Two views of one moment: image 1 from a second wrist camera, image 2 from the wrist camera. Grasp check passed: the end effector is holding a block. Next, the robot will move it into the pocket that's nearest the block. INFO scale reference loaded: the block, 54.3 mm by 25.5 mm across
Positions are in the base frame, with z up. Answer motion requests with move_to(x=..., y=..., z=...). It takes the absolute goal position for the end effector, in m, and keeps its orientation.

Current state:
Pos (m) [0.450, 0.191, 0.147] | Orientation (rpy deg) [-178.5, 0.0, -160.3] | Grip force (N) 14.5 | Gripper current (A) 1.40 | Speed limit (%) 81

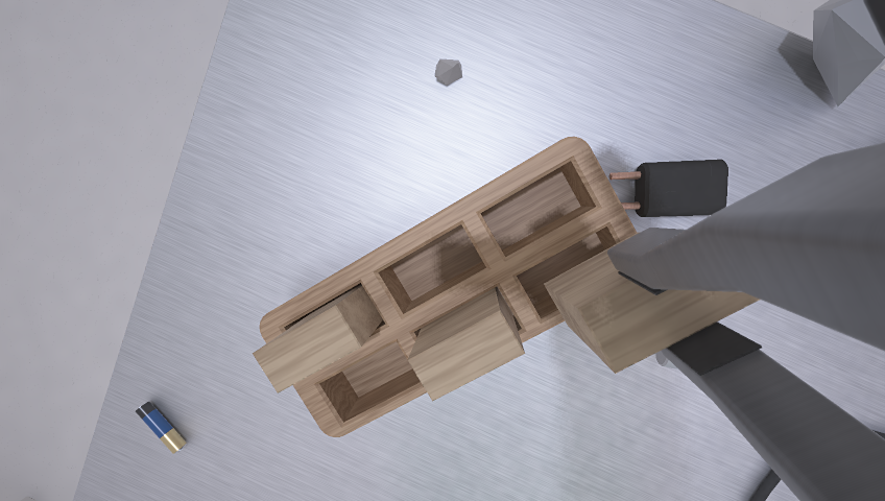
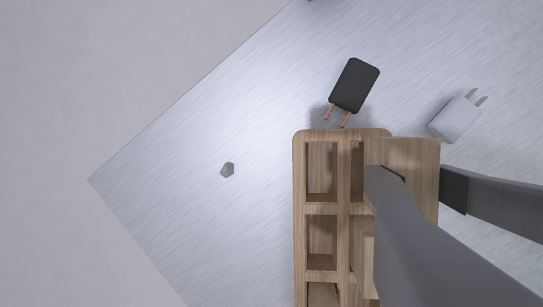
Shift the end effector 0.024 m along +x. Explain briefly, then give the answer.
Now at [0.450, 0.191, 0.147]
Move by [0.024, 0.000, 0.000]
x: 0.450 + 0.024 = 0.474
y: 0.191 + 0.000 = 0.191
z: 0.147 + 0.000 = 0.147
So: move_to(x=0.474, y=0.191, z=0.147)
